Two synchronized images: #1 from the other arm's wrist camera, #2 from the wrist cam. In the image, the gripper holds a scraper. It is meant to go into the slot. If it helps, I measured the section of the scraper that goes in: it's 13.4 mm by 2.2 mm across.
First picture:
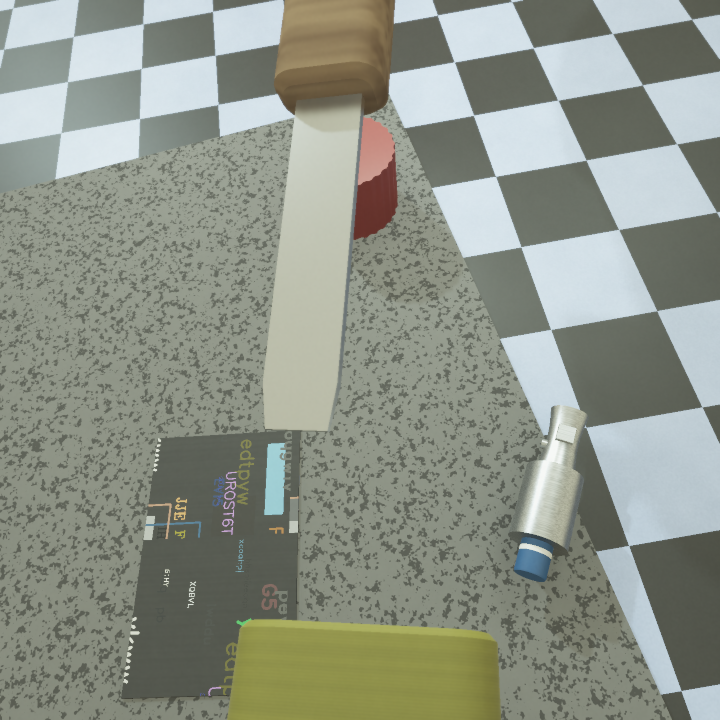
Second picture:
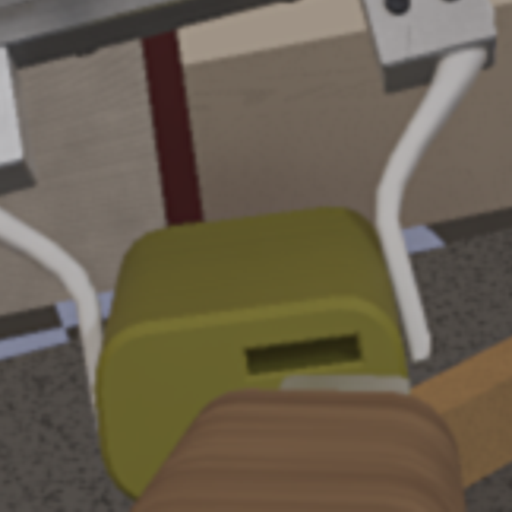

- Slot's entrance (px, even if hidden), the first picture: (320, 625)
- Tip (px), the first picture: (296, 430)
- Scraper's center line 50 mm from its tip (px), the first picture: (323, 168)
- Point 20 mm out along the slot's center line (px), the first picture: (331, 497)
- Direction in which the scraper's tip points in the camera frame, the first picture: [-0.07, 0.96, -0.27]
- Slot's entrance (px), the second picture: (302, 356)
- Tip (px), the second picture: (349, 381)
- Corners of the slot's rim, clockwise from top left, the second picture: (244, 351), (357, 336), (361, 362), (248, 377)
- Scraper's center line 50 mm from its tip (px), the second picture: (330, 457)
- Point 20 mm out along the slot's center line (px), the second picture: (306, 419)
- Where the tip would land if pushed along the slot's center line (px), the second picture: (339, 294)
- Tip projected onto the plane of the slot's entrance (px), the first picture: (275, 618)
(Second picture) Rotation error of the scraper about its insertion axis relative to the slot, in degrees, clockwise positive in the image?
+7.1
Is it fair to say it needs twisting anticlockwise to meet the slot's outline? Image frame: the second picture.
Yes
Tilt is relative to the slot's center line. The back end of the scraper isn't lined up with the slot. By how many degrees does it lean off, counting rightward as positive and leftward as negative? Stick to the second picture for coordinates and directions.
-3.1°
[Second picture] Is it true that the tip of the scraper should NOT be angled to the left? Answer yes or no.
no
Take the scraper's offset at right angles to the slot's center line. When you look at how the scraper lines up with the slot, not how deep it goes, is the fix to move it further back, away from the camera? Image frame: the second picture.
Yes
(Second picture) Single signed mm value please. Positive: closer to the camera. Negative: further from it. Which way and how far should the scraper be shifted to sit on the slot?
-7.0
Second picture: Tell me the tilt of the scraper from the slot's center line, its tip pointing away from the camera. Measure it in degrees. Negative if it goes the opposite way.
12.7
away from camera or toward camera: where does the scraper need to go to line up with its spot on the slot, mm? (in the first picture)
away from camera, 5.5 mm
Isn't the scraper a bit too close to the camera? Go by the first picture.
Yes
